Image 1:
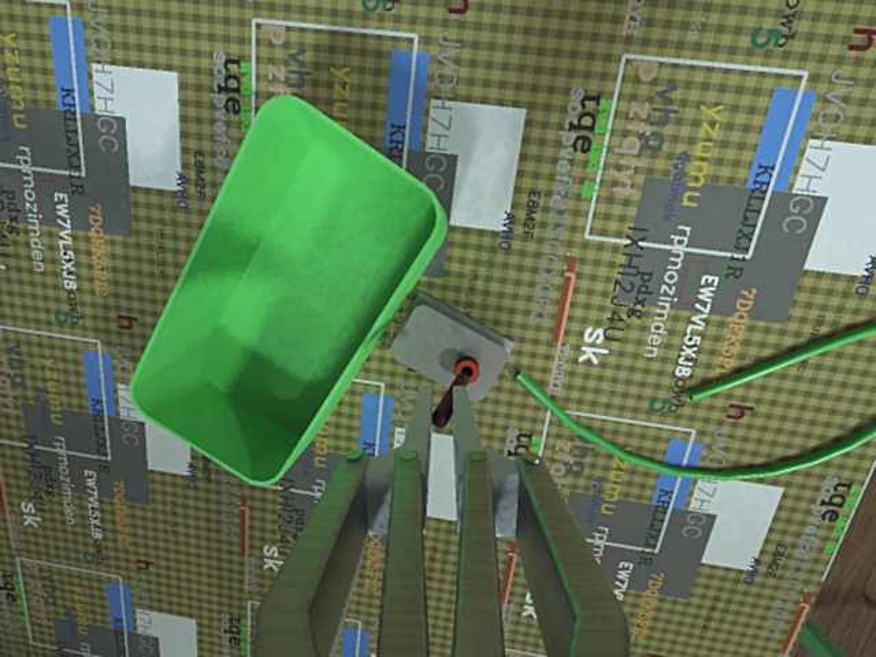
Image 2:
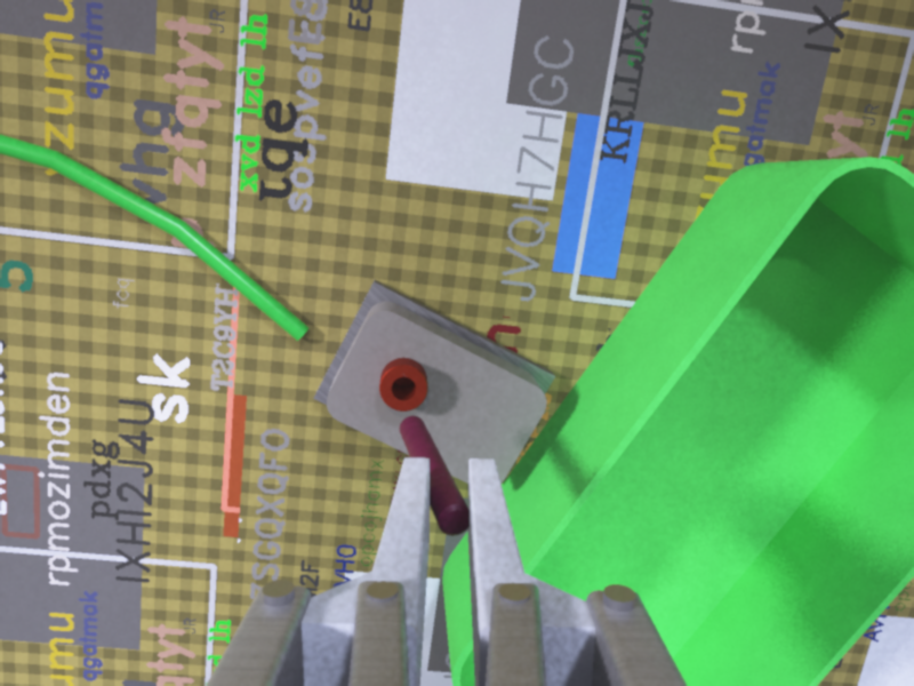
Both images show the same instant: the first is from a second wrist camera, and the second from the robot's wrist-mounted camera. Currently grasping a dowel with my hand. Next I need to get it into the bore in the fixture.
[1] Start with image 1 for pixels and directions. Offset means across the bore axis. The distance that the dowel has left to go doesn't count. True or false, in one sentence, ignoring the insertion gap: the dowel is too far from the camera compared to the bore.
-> False, it is not too far from the camera.
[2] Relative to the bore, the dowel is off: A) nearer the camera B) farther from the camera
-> A
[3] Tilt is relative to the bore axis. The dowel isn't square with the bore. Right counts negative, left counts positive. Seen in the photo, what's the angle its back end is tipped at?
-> 9.4°
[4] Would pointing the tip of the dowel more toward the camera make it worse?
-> No
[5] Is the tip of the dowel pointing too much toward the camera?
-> No
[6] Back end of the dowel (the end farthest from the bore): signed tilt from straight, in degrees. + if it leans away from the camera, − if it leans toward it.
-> -1.7°
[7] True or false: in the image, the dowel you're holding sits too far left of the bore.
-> True
